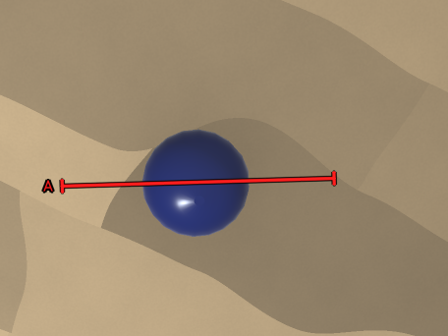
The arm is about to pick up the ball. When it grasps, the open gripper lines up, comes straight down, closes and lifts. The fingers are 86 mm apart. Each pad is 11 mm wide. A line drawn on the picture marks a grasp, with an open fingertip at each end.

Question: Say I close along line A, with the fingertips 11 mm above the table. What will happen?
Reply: It's held firmly, and lifts cleanly.
